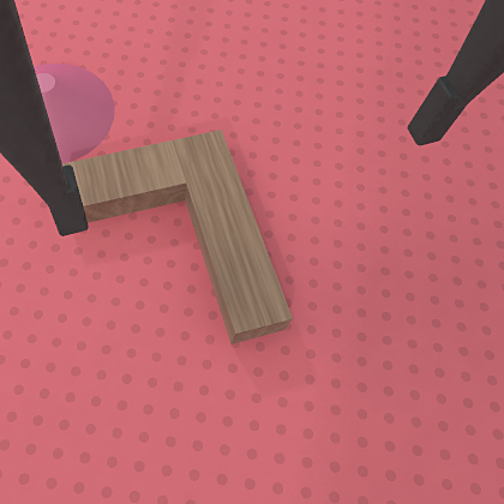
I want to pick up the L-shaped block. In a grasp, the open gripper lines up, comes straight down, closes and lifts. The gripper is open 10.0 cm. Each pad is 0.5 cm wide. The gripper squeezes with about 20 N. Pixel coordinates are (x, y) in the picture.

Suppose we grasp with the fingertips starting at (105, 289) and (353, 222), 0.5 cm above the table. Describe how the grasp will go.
It's held firmly, and lifts cleanly.
